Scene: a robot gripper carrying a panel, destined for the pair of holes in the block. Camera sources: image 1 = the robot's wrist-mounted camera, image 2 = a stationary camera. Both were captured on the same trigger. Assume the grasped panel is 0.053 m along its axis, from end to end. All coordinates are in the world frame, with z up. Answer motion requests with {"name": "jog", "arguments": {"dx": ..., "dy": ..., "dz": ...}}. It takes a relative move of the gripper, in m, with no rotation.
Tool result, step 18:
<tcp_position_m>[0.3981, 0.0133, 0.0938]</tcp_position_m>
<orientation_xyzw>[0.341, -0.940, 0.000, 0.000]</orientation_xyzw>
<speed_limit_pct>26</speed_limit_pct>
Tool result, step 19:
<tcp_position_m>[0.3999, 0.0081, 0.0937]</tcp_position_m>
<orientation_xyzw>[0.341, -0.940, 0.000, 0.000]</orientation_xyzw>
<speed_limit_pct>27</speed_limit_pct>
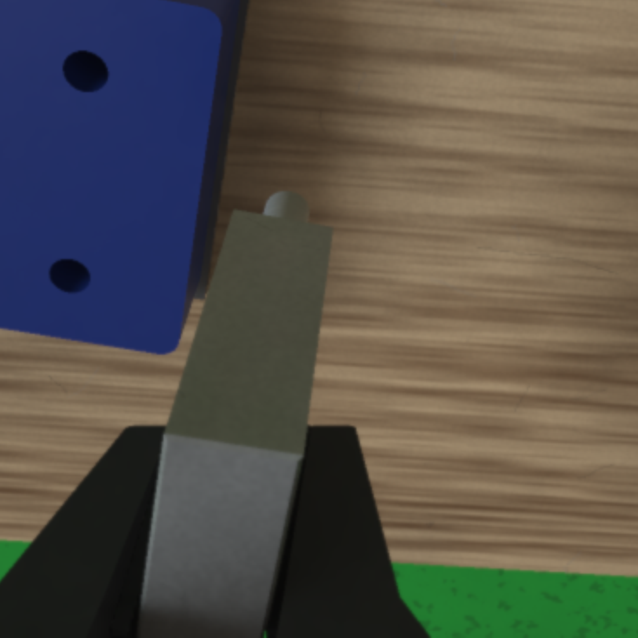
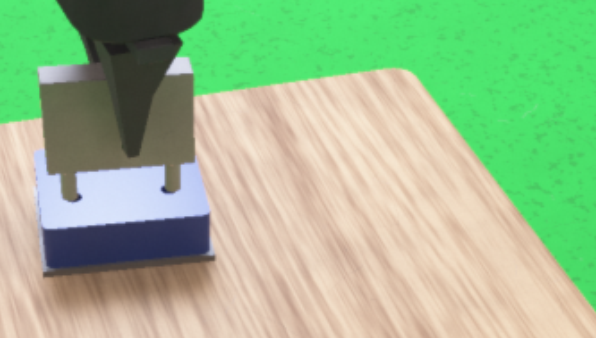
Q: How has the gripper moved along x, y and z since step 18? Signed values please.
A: [0.0018, -0.0052, -0.0001]
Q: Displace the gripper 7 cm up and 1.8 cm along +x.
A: {"name": "jog", "arguments": {"dx": 0.0180, "dy": 0.0000, "dz": 0.0700}}
